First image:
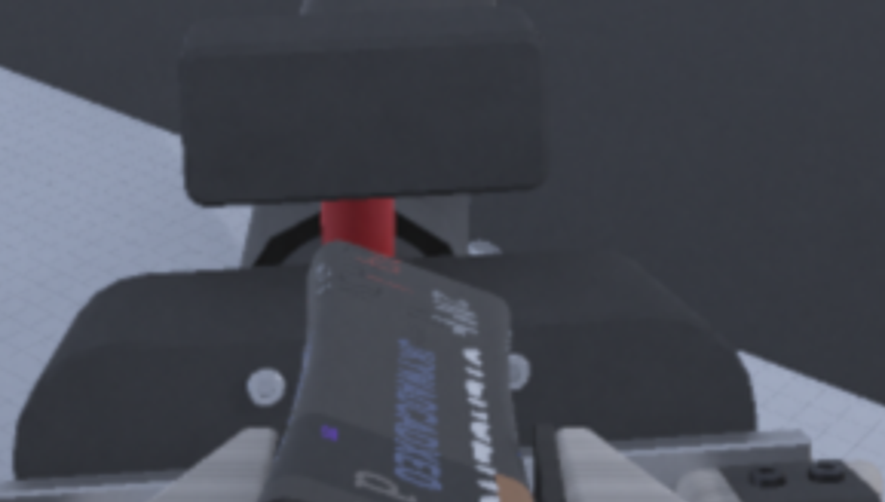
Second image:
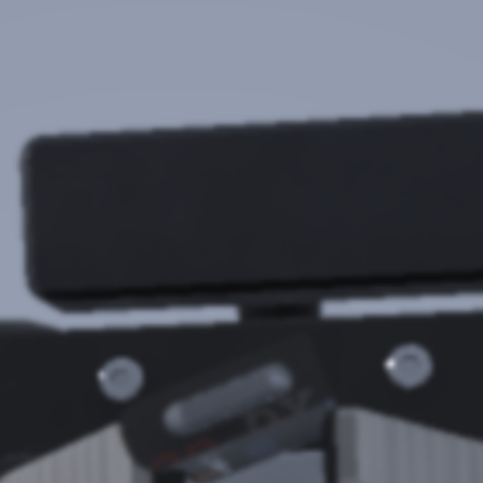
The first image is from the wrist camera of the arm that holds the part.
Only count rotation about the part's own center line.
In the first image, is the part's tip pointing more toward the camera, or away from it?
away

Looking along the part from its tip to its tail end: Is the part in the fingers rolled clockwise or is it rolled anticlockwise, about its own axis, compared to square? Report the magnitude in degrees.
anticlockwise, 20°

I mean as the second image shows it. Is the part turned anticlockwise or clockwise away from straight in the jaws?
anticlockwise
